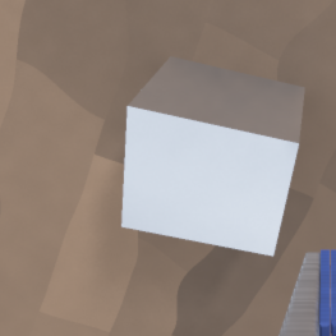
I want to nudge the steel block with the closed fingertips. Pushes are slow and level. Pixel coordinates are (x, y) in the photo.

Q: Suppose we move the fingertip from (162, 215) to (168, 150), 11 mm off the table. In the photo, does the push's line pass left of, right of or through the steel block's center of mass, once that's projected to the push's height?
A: Left of it

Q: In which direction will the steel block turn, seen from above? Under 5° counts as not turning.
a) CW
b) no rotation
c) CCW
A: a
